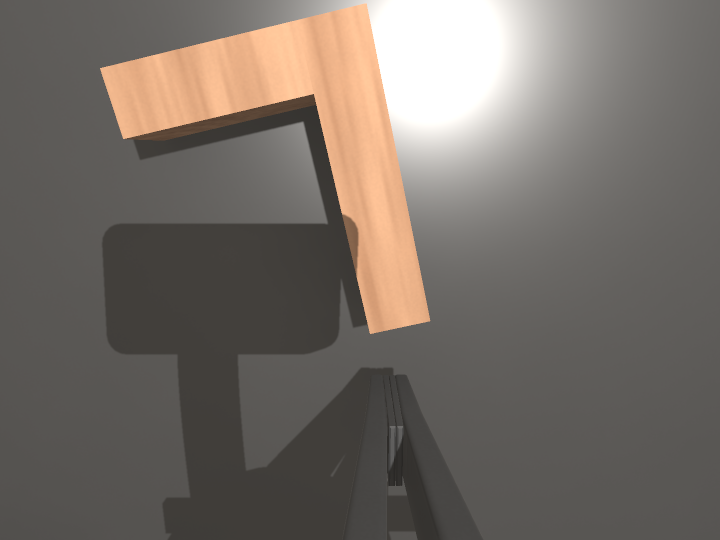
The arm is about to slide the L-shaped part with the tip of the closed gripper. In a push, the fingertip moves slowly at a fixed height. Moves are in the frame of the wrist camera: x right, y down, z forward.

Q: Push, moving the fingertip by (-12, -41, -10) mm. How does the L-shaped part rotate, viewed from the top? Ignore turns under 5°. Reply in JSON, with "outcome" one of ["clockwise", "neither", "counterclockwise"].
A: {"outcome": "neither"}

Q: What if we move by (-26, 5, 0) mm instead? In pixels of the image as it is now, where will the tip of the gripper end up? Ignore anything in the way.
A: (308, 416)
